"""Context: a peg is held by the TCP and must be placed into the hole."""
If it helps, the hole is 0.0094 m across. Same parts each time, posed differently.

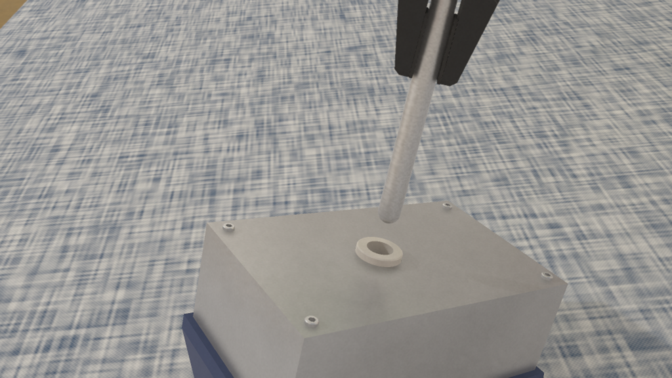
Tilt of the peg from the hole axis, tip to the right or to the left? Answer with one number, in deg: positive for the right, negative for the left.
0
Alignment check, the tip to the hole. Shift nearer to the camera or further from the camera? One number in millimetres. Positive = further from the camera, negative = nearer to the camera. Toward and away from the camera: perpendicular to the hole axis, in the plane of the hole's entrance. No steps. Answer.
0.0
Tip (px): (386, 222)
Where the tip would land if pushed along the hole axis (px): (380, 247)

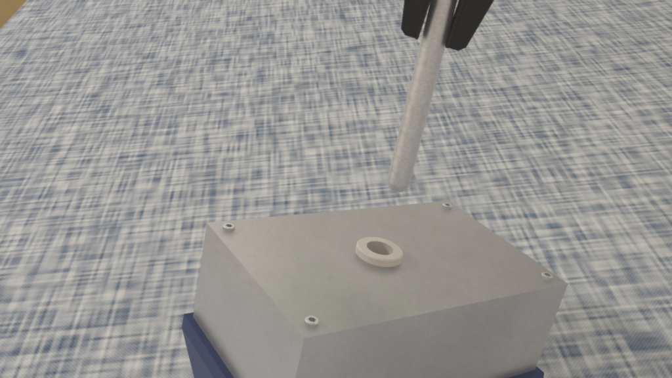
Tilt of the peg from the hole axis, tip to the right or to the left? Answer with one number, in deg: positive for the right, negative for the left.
0
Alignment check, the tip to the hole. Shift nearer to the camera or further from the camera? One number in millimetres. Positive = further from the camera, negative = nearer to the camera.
-1.5
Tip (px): (396, 191)
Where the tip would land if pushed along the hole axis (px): (381, 246)

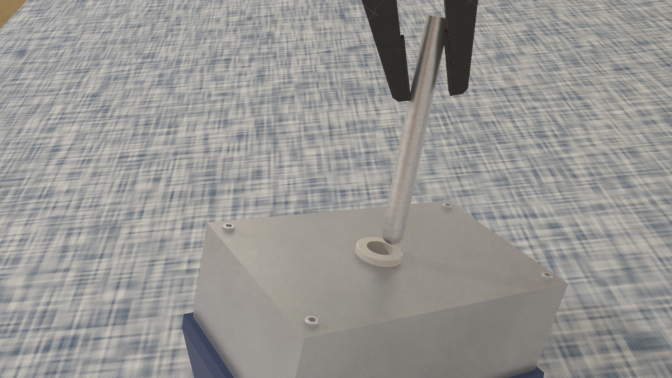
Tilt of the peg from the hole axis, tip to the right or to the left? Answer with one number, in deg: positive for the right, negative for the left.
3
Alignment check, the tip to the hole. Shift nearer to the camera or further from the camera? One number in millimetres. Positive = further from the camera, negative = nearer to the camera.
-0.9
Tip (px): (390, 243)
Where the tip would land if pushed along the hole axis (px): (389, 249)

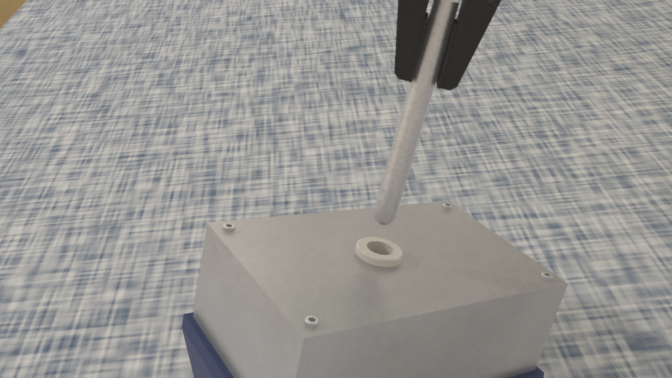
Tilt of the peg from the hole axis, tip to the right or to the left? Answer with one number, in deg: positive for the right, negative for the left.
-2
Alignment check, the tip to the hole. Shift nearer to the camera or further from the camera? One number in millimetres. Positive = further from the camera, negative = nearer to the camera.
-1.6
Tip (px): (381, 223)
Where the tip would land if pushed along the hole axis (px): (376, 244)

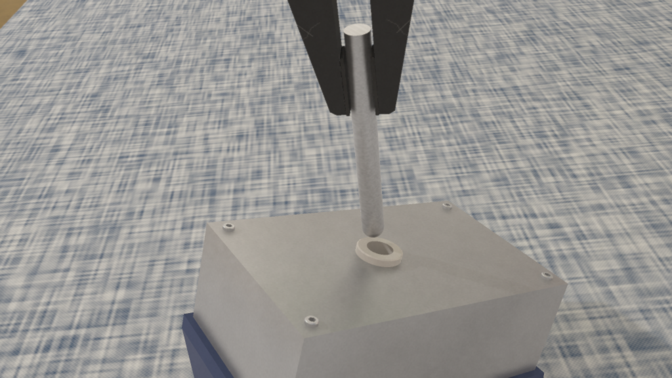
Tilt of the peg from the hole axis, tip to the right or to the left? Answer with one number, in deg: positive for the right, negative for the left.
14
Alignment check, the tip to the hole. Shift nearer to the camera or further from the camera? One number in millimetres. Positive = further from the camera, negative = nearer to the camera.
-3.7
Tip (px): (373, 234)
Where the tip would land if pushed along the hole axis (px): (372, 240)

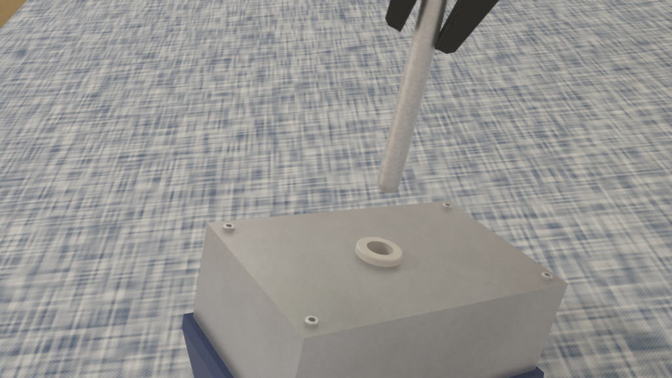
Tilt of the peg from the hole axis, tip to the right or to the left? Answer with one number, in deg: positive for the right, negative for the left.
0
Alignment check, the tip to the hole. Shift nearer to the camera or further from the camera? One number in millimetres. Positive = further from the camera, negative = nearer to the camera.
2.3
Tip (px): (385, 191)
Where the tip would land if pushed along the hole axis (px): (371, 248)

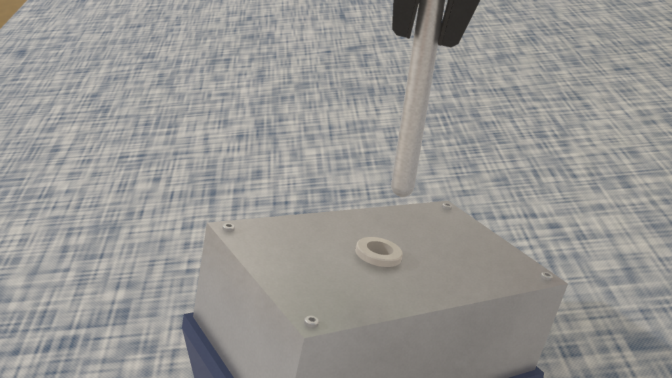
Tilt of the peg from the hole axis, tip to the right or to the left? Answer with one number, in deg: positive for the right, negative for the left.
5
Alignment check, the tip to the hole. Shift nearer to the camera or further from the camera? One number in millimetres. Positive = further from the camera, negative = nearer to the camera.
2.8
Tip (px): (401, 196)
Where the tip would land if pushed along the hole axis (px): (385, 253)

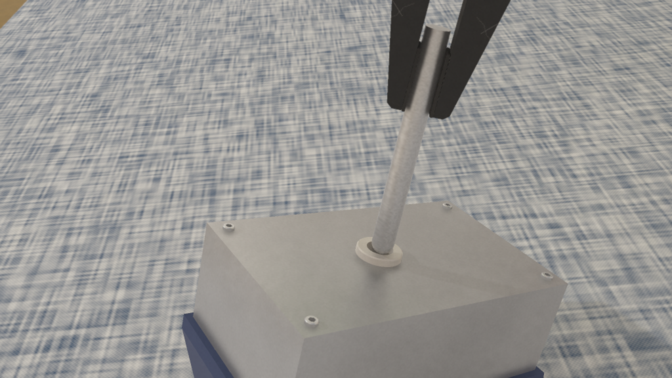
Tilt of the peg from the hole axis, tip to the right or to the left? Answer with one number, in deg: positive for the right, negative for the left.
0
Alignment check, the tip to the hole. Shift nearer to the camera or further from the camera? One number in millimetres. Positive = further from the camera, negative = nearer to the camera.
4.0
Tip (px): (380, 252)
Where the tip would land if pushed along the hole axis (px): (380, 253)
